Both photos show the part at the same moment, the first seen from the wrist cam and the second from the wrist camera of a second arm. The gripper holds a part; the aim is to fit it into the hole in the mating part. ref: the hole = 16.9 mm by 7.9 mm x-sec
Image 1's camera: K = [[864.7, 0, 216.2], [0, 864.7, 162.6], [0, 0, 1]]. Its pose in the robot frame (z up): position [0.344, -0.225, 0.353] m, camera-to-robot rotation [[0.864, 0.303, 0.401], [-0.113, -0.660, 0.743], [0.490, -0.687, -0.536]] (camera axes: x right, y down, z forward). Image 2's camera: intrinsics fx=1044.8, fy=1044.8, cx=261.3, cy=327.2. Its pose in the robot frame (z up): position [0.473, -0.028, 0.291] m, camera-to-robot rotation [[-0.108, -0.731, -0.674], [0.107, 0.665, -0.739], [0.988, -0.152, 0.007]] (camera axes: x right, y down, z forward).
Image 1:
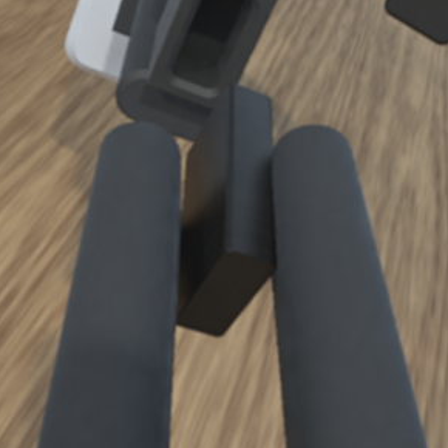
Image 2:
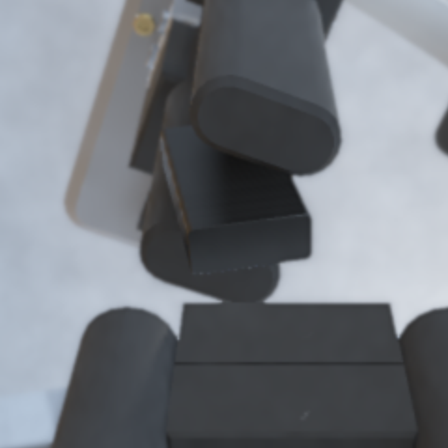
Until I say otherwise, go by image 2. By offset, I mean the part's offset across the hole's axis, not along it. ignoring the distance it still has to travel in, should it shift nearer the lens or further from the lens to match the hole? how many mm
further from the lens, 4.6 mm
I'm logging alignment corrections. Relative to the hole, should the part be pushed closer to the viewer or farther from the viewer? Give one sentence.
It should be pushed farther from the viewer.
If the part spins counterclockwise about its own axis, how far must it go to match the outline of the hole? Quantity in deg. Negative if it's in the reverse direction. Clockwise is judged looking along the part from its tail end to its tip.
+3
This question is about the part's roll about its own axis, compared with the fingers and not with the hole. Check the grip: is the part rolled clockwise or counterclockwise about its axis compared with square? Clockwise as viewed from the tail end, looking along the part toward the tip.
Clockwise
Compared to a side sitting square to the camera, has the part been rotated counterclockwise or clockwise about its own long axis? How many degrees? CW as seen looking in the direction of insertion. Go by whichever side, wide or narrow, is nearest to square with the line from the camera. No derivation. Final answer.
Counterclockwise, 15°
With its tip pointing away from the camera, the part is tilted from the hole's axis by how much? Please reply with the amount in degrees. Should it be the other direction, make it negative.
+4
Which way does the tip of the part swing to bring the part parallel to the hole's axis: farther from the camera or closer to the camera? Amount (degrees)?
Closer, 4°
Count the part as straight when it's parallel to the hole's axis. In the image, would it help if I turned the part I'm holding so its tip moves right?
No
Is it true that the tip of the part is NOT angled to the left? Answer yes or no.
yes
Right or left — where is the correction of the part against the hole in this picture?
Right
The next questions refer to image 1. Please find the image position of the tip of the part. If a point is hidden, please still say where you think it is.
(227, 128)
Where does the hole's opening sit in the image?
(211, 41)
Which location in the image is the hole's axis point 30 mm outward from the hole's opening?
(205, 138)
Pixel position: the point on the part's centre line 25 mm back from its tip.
(224, 265)
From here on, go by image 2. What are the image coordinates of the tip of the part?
(251, 245)
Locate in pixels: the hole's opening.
(285, 353)
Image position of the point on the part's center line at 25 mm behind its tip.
(219, 157)
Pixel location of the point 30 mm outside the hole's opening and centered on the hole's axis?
(281, 234)
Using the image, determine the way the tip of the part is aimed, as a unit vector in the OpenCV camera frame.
[0.19, 0.57, -0.80]
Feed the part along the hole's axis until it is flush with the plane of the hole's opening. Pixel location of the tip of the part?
(250, 318)
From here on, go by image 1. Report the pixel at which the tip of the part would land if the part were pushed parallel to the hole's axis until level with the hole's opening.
(228, 73)
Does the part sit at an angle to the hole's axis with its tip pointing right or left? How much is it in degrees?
0°
